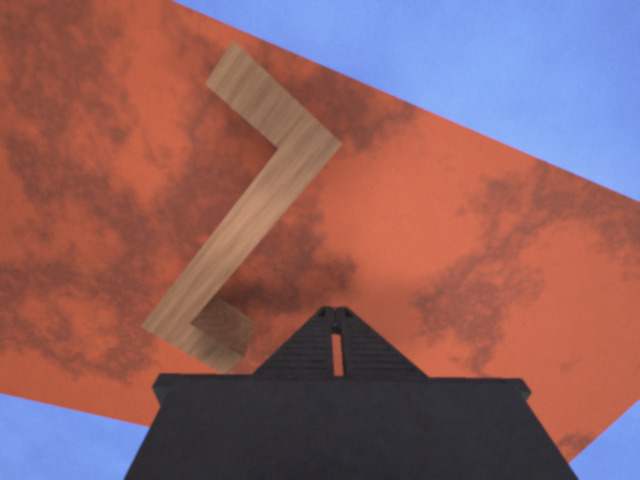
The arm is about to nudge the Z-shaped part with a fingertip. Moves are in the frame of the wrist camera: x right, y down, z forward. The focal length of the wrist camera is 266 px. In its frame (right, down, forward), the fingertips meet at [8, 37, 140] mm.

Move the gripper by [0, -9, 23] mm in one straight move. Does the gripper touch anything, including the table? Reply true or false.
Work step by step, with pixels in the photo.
Path of the gripper's tip: [334, 310] to [332, 285]
Height above the table: 12 mm to -13 mm
After 12 mm, a finger hits the table at [329, 301].
Answer: true
